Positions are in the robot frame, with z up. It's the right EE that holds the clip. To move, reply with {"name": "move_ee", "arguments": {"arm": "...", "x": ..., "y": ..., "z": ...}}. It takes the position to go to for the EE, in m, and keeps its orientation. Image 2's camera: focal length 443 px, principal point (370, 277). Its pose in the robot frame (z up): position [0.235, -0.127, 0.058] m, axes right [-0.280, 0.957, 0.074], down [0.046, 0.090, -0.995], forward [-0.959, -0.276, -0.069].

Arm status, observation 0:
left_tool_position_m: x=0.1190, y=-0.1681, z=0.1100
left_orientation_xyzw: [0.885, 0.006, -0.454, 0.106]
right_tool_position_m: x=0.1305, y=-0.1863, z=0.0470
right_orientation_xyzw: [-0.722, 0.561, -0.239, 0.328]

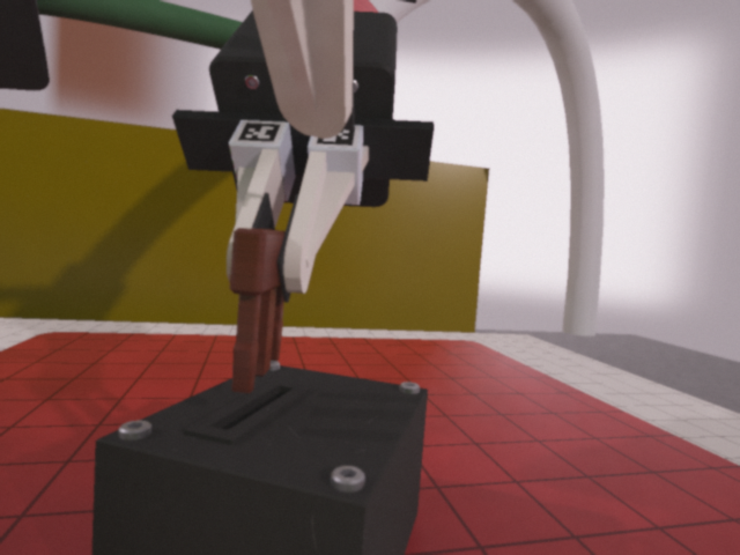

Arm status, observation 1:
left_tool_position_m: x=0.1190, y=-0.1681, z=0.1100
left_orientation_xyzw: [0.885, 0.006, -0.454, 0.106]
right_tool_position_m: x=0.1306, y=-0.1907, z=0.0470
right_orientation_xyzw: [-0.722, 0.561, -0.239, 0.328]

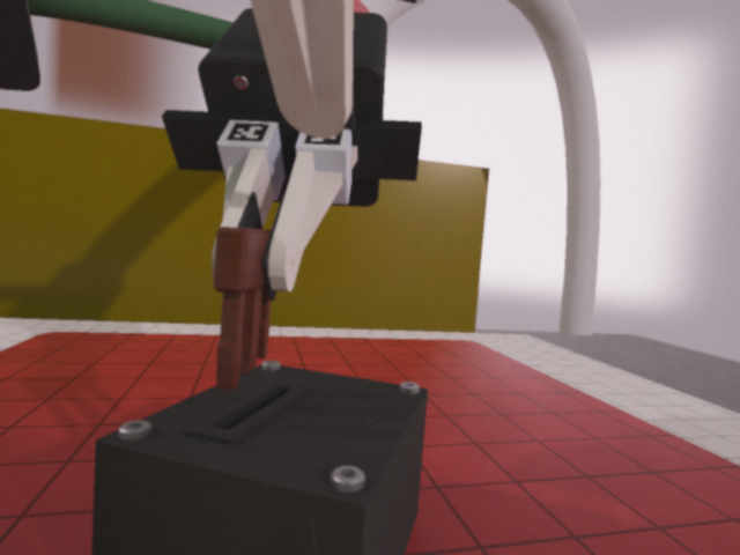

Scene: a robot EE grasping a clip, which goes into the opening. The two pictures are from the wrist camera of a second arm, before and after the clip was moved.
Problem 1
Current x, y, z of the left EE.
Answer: x=0.1190, y=-0.1681, z=0.1100

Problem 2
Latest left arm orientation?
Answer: [0.885, 0.006, -0.454, 0.106]
